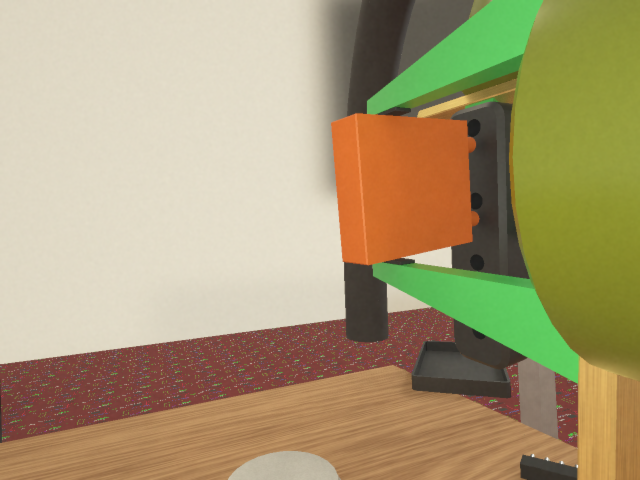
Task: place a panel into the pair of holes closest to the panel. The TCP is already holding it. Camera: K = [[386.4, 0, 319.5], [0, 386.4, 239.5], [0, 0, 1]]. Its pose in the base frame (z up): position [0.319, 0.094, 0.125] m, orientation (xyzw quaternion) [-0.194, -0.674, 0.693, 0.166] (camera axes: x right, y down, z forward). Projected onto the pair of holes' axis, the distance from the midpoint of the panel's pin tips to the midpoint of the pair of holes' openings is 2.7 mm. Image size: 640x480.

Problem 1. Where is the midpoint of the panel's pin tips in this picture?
[471, 182]
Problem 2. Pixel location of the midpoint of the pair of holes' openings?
[474, 164]
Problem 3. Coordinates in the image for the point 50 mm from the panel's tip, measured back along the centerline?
[376, 190]
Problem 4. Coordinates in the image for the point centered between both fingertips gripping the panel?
[375, 190]
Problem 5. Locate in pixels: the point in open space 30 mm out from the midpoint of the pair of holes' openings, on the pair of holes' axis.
[417, 165]
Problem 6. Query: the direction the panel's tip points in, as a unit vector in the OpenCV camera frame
[0.82, -0.13, 0.56]
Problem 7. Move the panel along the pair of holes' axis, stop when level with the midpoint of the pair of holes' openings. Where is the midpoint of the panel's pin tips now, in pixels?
[476, 182]
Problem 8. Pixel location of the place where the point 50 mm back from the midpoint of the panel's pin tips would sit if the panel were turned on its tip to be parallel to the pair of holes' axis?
[367, 186]
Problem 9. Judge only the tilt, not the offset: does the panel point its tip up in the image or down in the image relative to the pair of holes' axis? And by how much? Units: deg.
up, 1°
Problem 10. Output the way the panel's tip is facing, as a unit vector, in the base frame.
[-0.99, -0.08, 0.11]
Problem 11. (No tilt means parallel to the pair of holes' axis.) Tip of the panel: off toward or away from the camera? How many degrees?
Away, 5°
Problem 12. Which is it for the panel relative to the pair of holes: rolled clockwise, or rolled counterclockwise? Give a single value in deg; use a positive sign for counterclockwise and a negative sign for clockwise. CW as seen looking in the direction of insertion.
0
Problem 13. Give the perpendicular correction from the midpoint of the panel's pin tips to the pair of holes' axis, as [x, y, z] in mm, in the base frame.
[0.5, -0.1, 6.7]
